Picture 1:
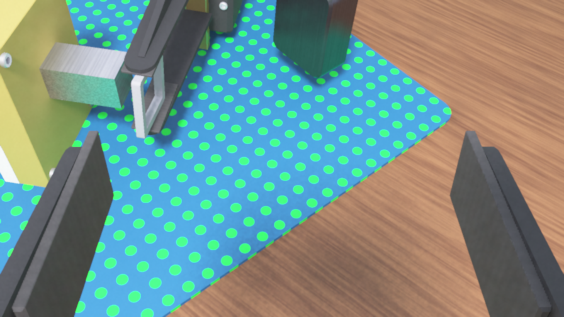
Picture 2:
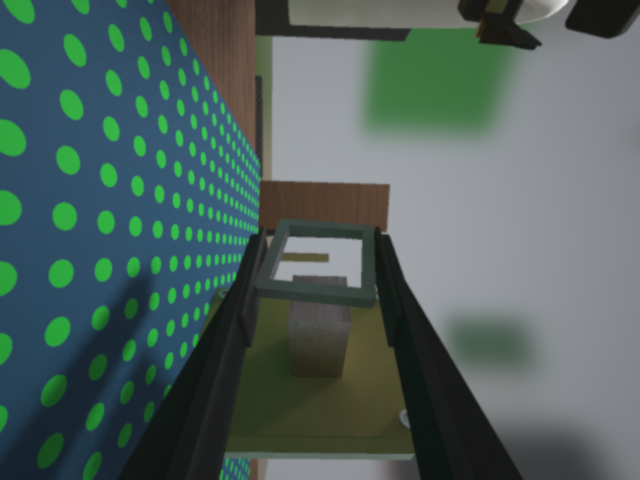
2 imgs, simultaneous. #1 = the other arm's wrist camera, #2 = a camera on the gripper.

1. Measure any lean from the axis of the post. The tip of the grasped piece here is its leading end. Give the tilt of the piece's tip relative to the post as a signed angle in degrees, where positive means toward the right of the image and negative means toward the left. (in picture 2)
+2.0°
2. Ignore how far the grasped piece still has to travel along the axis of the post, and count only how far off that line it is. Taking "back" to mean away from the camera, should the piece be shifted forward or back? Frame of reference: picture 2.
forward
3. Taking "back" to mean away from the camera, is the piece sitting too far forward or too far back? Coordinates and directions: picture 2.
too far back
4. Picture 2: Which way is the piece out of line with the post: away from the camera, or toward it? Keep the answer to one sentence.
It is out of line away from the camera.
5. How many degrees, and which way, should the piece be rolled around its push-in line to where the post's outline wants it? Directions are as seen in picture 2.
7.2° counterclockwise.
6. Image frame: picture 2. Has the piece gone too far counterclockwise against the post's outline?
No
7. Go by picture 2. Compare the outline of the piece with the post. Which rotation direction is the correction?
Counterclockwise
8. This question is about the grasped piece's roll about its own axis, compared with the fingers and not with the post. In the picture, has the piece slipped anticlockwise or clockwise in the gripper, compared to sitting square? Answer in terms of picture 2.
clockwise
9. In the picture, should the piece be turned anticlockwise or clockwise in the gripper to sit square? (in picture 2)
anticlockwise
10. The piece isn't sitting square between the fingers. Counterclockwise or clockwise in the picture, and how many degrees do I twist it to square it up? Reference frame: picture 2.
Counterclockwise, 7.2°
